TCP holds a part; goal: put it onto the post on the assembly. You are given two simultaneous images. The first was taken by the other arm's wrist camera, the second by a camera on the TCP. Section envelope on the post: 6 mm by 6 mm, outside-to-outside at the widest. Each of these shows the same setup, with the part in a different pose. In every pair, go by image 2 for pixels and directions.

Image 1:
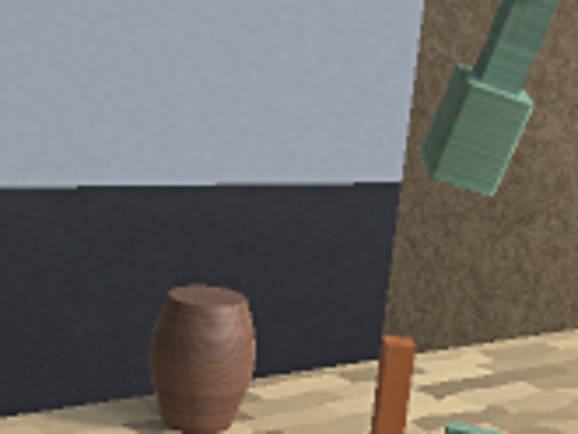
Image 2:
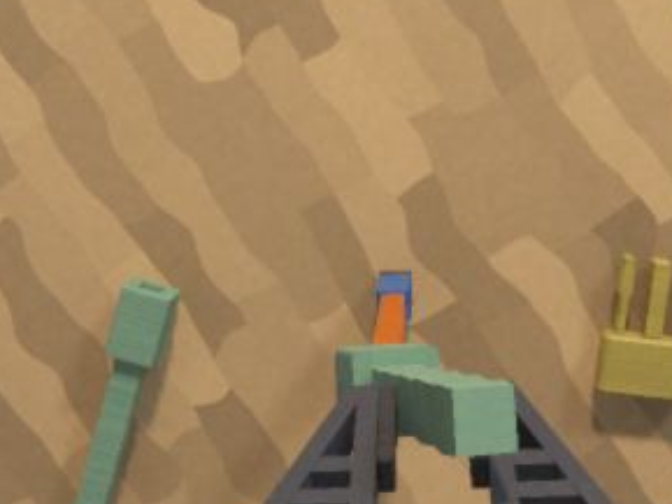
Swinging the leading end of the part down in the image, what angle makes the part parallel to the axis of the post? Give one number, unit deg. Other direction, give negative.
-12

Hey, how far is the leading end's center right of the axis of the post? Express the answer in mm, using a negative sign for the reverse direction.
-1
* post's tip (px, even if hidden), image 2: [385, 371]
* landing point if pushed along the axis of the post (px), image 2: [382, 337]

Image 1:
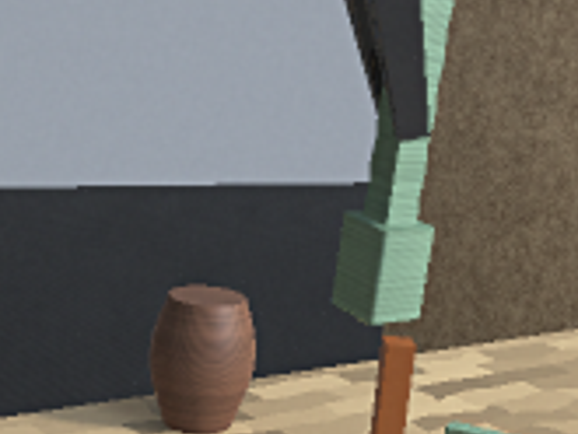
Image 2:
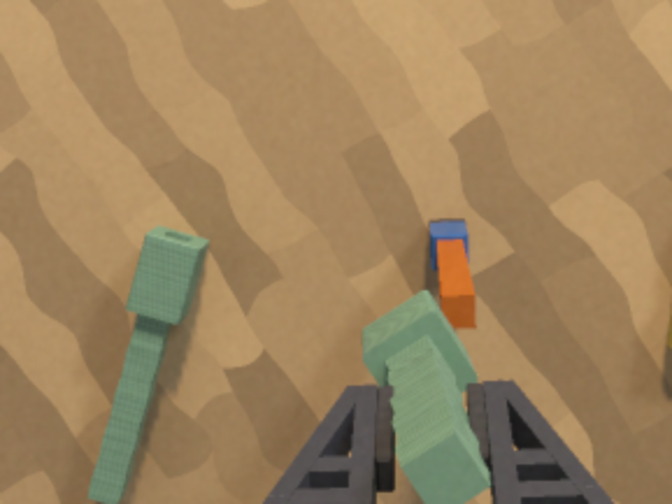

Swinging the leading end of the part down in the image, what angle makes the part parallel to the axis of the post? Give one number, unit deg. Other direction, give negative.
-1

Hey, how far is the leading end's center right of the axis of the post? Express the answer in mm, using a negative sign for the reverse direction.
-8
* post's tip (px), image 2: [458, 312]
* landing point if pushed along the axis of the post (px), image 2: [414, 336]

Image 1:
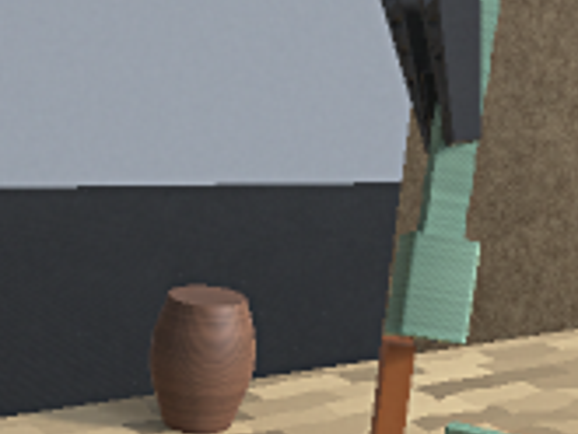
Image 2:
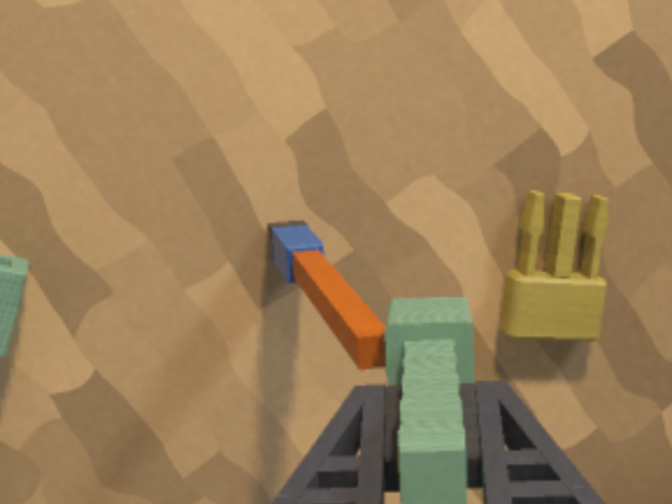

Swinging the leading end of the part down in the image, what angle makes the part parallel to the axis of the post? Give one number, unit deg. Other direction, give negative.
-5

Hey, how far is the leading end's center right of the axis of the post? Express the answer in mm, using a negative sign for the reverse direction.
9
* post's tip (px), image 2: [375, 352]
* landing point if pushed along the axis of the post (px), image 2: [423, 330]

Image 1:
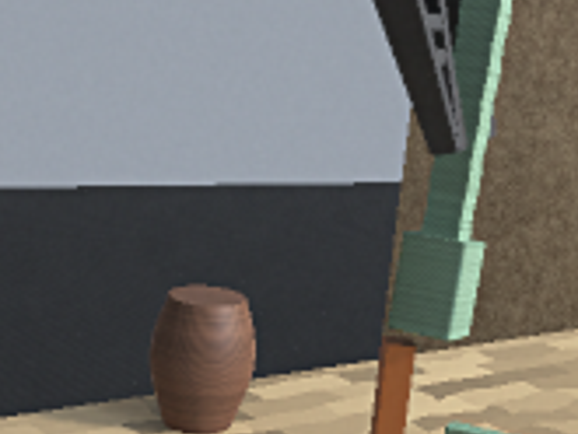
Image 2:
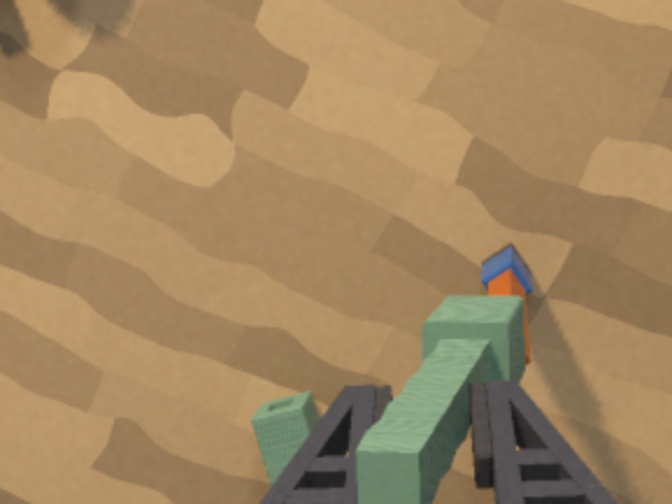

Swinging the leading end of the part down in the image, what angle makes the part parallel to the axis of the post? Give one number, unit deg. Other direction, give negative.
0

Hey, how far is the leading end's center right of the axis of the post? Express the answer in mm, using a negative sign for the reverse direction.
-4
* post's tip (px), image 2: [507, 357]
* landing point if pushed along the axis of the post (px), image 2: [485, 331]

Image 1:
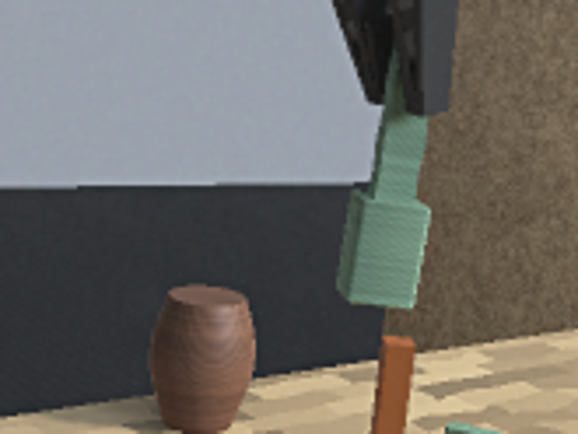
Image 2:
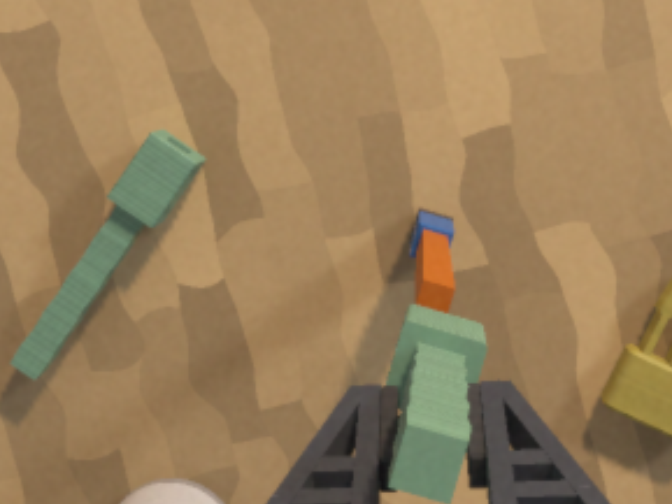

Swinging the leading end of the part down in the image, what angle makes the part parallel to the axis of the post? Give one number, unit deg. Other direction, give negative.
-4

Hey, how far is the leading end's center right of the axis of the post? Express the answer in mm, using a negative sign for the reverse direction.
0
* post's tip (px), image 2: [434, 299]
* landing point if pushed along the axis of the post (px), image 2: [435, 338]
